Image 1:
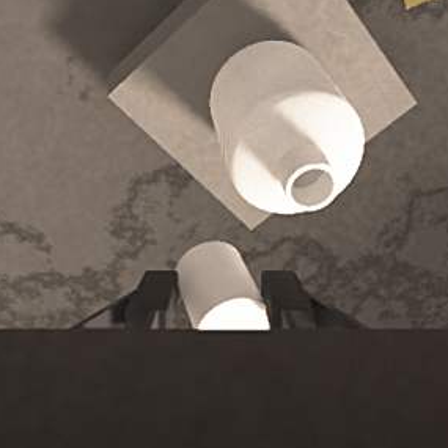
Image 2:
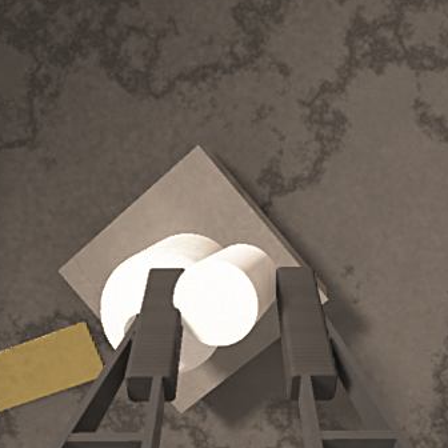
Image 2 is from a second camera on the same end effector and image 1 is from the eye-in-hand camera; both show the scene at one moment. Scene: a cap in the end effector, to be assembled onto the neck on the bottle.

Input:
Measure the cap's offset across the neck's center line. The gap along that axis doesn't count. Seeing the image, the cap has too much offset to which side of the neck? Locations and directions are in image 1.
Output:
The left

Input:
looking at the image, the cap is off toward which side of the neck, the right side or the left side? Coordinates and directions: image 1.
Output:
the left side

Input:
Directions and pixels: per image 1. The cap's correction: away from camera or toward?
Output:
Toward the camera.

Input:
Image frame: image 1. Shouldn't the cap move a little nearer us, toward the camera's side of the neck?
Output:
Yes

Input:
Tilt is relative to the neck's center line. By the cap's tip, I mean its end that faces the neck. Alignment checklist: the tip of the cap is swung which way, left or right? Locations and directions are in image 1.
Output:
left

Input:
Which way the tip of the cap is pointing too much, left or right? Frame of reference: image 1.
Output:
It points too much to the left.

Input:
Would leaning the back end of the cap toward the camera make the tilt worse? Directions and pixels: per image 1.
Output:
No

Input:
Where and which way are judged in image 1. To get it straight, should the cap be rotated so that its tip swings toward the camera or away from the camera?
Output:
Away from the camera
